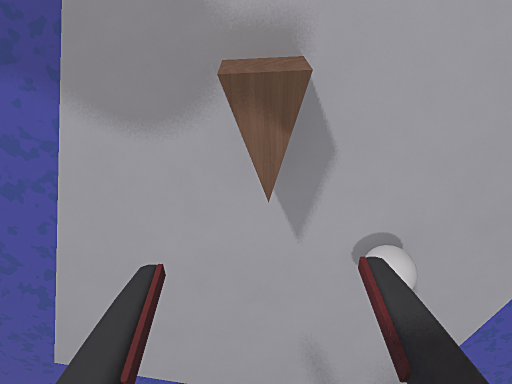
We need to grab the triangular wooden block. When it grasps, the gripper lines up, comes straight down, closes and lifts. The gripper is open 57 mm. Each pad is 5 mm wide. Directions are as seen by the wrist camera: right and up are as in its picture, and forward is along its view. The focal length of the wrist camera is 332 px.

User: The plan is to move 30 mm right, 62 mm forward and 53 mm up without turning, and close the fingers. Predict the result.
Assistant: A finger hits the triangular wooden block on the way in.

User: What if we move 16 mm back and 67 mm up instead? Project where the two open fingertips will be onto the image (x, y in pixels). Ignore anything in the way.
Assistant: (147, 13) and (378, 4)
